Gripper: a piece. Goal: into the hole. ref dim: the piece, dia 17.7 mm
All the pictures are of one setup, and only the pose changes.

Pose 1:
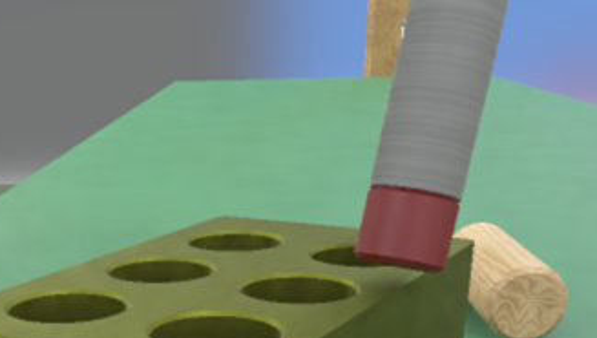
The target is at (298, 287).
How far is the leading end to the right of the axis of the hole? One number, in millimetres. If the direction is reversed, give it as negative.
19.0
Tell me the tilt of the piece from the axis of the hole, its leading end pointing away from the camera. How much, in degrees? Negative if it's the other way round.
-16
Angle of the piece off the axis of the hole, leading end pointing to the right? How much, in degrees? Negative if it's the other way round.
-9

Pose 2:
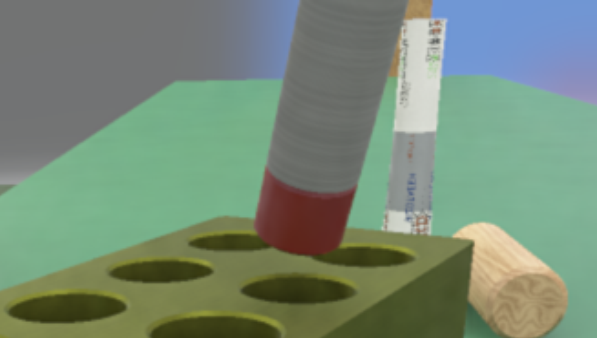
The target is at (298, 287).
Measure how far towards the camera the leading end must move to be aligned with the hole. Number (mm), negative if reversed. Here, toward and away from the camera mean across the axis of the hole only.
2.9
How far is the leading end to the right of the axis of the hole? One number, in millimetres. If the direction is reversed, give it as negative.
-0.7
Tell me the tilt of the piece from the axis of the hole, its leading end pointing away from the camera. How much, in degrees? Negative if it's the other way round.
17
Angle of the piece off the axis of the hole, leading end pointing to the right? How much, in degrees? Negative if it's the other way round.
-10

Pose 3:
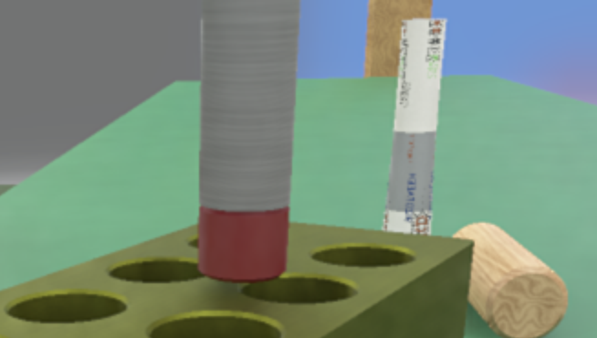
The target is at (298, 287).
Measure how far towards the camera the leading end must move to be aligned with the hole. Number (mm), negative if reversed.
1.3
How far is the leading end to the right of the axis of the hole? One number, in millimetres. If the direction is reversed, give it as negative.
-11.2
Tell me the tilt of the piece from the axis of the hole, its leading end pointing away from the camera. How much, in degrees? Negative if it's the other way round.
1
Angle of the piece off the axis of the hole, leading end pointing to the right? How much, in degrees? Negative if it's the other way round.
-1

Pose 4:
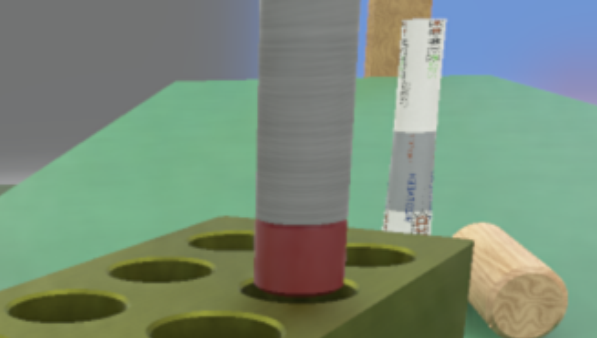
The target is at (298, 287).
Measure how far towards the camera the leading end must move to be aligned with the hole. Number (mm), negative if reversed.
0.0
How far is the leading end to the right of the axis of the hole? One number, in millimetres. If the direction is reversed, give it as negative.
0.0
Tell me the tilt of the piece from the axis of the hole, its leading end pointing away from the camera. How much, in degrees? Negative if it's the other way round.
0
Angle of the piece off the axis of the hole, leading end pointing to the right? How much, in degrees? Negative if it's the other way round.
0

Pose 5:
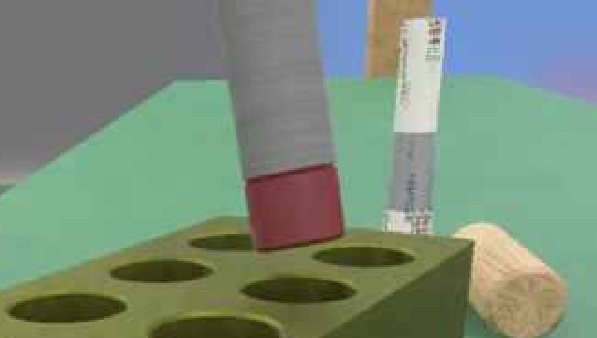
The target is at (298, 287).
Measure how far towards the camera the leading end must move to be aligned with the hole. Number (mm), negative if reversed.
-3.2
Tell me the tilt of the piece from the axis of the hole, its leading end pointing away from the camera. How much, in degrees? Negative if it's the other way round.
-10
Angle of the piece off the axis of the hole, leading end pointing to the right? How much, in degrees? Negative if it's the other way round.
11
